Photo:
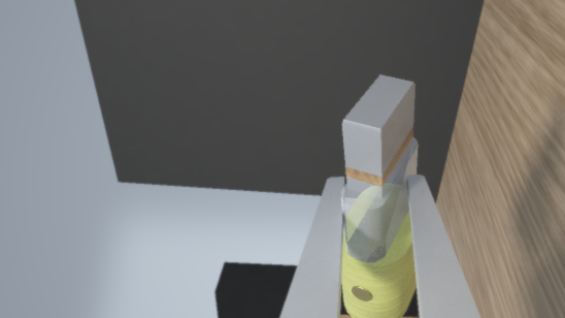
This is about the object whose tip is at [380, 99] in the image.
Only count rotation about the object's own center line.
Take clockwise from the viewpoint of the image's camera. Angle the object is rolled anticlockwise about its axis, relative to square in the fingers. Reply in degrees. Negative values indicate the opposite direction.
-25

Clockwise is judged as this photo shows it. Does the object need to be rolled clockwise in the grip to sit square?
no

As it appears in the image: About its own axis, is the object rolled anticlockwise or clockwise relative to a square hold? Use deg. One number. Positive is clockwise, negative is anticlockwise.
25
